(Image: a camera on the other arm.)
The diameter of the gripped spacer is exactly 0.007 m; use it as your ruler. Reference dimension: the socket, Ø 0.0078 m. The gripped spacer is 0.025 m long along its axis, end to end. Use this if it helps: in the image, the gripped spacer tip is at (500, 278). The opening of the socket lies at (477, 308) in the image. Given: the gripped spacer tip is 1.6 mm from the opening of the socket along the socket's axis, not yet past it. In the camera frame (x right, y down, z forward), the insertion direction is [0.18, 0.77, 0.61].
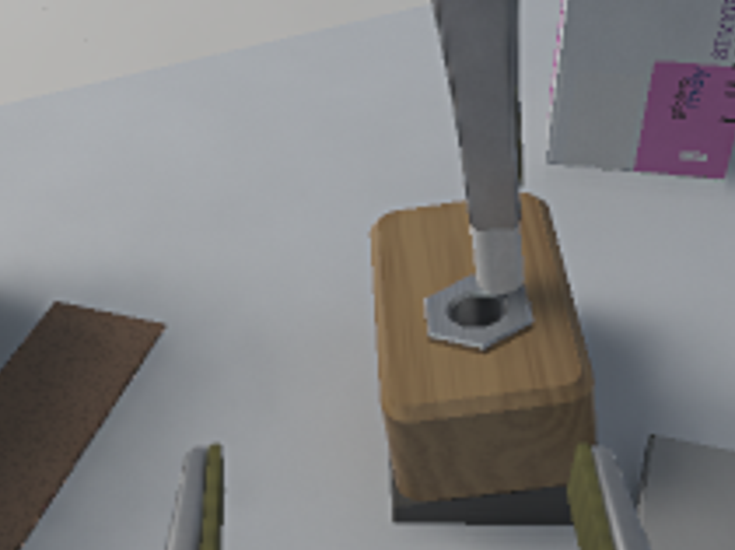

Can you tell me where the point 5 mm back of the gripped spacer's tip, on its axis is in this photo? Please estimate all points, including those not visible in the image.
(497, 252)
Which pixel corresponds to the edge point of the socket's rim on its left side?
(450, 311)
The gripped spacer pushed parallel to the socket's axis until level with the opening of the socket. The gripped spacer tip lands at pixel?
(501, 287)
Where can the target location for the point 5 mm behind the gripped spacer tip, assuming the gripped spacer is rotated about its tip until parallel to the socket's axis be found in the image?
(497, 251)
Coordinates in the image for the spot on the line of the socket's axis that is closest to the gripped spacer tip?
(476, 299)
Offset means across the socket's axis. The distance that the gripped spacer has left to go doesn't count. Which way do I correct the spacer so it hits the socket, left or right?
left
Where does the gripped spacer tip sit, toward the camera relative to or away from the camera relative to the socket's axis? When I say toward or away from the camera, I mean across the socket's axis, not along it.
Away
